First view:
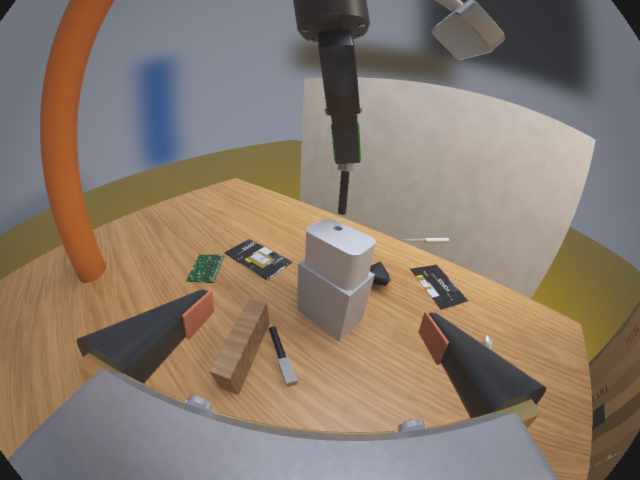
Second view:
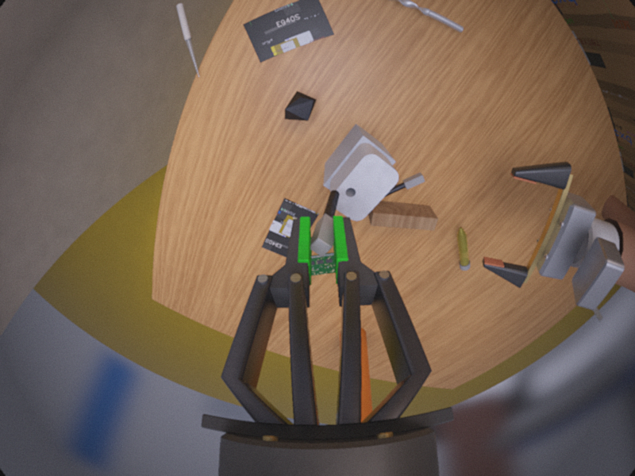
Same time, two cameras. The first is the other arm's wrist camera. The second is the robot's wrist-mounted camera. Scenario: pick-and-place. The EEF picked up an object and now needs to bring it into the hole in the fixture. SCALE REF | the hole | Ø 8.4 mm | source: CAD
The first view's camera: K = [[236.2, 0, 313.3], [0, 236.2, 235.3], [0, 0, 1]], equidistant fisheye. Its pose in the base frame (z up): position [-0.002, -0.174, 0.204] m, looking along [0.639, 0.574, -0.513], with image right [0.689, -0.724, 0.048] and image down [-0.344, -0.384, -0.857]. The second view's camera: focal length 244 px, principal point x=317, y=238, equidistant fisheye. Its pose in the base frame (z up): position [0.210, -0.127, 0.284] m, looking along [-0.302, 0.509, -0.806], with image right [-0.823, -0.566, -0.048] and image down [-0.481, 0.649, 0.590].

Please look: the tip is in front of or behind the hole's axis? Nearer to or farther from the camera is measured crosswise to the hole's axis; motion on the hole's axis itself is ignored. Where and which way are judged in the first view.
behind
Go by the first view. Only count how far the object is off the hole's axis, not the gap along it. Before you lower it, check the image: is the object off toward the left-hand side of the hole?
No
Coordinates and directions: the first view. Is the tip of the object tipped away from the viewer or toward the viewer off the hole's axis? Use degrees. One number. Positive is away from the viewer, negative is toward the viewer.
-7.6
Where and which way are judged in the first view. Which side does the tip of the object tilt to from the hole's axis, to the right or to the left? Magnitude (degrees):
1.3° right
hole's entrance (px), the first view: x=337, y=228
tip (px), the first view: x=341, y=213
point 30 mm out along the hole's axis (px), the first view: x=341, y=196
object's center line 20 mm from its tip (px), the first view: x=343, y=192
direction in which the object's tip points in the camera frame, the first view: [-0.05, 0.92, 0.39]
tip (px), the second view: x=334, y=194
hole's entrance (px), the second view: x=350, y=192
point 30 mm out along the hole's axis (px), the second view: x=353, y=210
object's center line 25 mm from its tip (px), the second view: x=330, y=210
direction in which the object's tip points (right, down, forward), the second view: [0.18, -0.60, 0.78]
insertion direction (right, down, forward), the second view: [0.05, -0.59, 0.81]
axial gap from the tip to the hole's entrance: 8.7 mm
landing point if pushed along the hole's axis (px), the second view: x=334, y=189
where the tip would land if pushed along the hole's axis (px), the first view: x=340, y=221
